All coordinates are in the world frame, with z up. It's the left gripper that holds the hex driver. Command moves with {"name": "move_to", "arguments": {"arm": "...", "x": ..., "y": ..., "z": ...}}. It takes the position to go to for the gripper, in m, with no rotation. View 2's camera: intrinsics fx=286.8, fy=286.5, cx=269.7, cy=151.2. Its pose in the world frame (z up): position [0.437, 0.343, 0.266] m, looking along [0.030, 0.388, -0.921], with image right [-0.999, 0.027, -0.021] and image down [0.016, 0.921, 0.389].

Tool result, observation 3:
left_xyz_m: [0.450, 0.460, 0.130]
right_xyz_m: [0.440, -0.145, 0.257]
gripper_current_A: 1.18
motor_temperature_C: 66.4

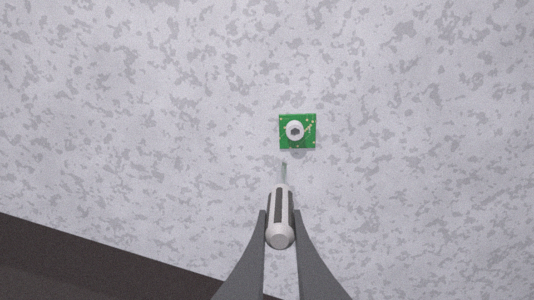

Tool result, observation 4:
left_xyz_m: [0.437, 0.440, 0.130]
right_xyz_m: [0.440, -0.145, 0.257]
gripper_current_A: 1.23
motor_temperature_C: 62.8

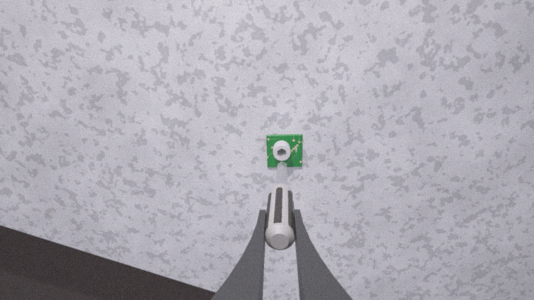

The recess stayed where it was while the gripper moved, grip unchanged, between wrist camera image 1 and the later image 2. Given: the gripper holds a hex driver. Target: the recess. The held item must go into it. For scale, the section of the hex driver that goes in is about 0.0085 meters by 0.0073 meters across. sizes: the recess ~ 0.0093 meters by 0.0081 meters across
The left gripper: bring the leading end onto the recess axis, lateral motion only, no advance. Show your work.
Now at [0.437, 0.440, 0.130]
Move by [0.000, -0.001, 0.000]
x: 0.437 + 0.000 = 0.437
y: 0.440 - 0.001 = 0.439
z: 0.130 + 0.000 = 0.130
Final answer: {"name": "move_to", "arguments": {"arm": "left", "x": 0.437, "y": 0.439, "z": 0.130}}

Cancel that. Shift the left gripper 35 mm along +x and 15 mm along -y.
{"name": "move_to", "arguments": {"arm": "left", "x": 0.472, "y": 0.425, "z": 0.130}}
